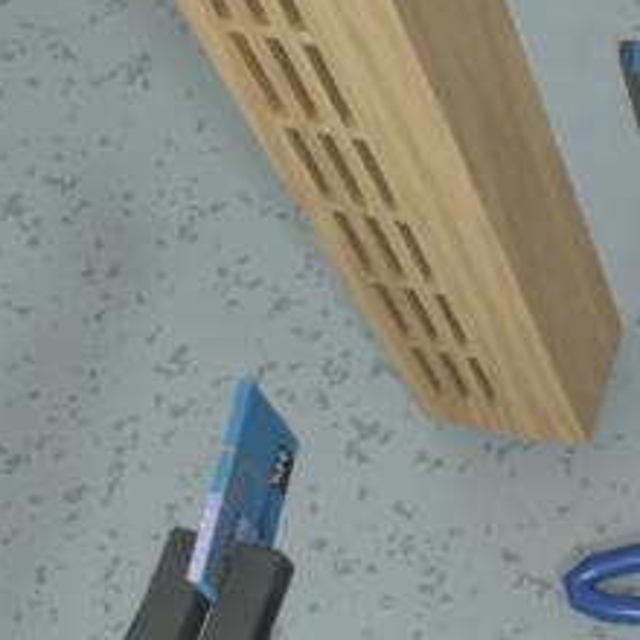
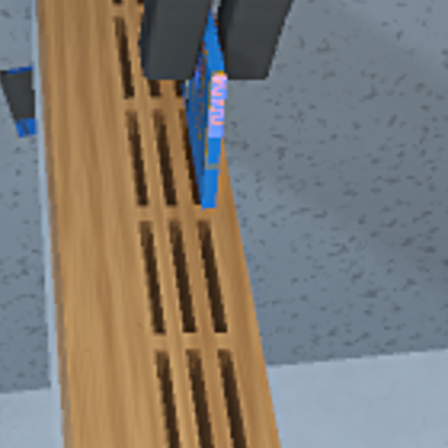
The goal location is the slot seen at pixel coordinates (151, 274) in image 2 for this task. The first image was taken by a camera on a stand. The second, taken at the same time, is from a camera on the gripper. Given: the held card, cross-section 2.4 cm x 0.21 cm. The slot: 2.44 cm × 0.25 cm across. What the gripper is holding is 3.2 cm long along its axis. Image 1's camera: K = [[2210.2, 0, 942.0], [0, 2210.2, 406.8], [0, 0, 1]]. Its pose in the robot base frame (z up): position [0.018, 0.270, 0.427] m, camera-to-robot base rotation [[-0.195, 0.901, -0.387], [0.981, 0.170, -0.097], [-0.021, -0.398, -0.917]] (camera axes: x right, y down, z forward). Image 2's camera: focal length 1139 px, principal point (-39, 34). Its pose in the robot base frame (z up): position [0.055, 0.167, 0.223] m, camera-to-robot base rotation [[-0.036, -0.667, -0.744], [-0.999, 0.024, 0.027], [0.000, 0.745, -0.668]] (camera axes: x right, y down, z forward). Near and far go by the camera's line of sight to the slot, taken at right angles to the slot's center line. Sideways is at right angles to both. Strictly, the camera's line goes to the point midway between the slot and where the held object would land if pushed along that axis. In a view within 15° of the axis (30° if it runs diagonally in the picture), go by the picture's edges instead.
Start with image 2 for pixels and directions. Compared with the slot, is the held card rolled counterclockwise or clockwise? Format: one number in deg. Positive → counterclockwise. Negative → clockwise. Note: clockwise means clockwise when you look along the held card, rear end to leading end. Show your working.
Across its leading end, its midline runs from (191, 146) to (204, 145)
Matched to the slot, that would run from (191, 146) to (204, 145)
So it's rolled about 0°
Answer: 0

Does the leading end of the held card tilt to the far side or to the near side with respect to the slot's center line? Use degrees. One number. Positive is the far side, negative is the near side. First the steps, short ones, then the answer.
If it were straight, the held card would be seen about 37° from end-on
It's seen about 36° from end-on
Its rear end leans 37 - 36 = 1° to the near side, so its leading end points to the far side
Answer: 1

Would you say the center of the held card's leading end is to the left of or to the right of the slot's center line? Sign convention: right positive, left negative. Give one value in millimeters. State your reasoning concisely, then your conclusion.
Leading end at (197, 145), slot at (151, 274)
Gap along the axis ≈ 43.8 mm
Pushed straight in, it lands at (170, 283)
Its miss has a component of 20.1 px right
Scale that way ≈ 5.4 px/mm
Offset = 20.1 / 5.4 = 3.7 mm
Answer: 3.7

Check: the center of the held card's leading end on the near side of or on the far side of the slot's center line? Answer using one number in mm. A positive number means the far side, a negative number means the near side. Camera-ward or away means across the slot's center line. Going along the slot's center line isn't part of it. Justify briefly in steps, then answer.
Image 2: leading end at (197, 145), slot at (151, 274)
Image 1: leading end at (270, 410), slot at (377, 177)
Let g be the gap along the axis, d the offset away from image 2's camera, and s the offset to the right in image 2
s ≈ 3.7 mm
In image 2 it looks 21.4 mm out along the axis: 0.51 g + 0.86 d - 0.01 s = 21.4
In image 1 it looks 39.6 mm out along the axis: 0.91 g + 0.41 d + 0.05 s = 39.6
Solving: g = 43.8 mm, d = -1.0 mm
Answer: -1.0

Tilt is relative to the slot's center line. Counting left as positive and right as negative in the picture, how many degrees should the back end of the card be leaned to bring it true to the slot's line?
-5°

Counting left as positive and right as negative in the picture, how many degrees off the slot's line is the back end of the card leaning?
5°
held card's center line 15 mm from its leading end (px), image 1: (247, 500)
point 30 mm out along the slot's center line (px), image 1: (321, 340)
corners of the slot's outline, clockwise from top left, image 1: (349, 137), (364, 140), (402, 214), (388, 211)
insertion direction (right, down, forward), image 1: [0.19, -0.90, 0.39]
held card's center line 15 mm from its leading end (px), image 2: (201, 87)
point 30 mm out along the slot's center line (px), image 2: (167, 185)
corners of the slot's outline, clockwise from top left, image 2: (138, 220), (151, 219), (165, 333), (152, 334)
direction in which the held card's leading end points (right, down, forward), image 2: [0.12, 0.66, 0.74]
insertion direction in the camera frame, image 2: [0.04, 0.67, 0.74]
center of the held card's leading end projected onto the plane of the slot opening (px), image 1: (354, 168)
